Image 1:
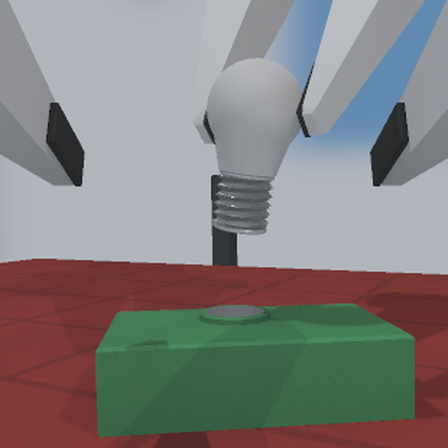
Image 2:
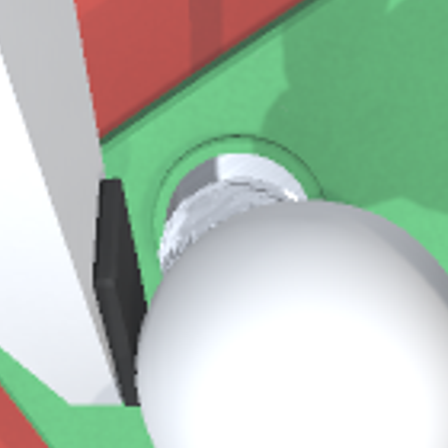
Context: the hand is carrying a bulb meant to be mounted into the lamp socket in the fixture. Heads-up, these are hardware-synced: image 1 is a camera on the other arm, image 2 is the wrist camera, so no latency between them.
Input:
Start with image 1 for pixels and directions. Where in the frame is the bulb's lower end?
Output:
(239, 228)
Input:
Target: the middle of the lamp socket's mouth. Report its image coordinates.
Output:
(234, 310)
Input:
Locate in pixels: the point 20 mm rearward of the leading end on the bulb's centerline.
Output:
(250, 147)
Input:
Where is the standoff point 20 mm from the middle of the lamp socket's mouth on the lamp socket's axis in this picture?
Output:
(233, 229)
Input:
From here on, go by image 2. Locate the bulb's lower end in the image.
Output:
(239, 253)
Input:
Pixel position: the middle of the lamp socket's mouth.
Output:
(238, 225)
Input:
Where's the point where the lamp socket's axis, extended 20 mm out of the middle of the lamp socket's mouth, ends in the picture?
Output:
(228, 272)
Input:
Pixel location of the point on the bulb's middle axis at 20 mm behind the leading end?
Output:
(282, 327)
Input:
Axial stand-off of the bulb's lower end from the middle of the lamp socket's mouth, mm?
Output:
20.2 mm
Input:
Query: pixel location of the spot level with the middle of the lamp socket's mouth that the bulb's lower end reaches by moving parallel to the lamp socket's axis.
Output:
(247, 208)
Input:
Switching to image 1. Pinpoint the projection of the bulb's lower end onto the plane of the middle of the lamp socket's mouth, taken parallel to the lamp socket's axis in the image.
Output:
(240, 310)
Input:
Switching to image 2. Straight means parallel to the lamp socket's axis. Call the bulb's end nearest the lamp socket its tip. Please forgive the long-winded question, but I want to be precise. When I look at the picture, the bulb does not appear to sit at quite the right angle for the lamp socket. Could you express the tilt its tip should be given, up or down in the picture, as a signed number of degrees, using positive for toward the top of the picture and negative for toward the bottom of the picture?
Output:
-3.5°
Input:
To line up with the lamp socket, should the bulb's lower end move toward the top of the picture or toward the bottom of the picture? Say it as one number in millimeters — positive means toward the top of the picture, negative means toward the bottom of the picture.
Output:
-1.7
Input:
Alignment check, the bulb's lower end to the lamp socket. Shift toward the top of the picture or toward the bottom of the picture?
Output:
Down
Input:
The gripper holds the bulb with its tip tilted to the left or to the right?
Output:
The tip is tilted to the left.
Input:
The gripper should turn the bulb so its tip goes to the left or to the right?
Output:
So the tip goes to the right.
